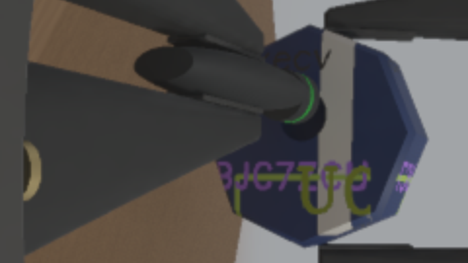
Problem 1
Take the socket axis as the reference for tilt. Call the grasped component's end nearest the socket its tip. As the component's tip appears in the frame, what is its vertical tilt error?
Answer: Tip tilted up
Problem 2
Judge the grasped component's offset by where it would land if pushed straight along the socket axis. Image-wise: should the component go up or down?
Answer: Down
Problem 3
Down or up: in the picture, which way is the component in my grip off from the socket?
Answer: up
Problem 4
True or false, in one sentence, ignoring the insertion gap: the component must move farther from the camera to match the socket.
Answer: False, it must not move farther from the camera.
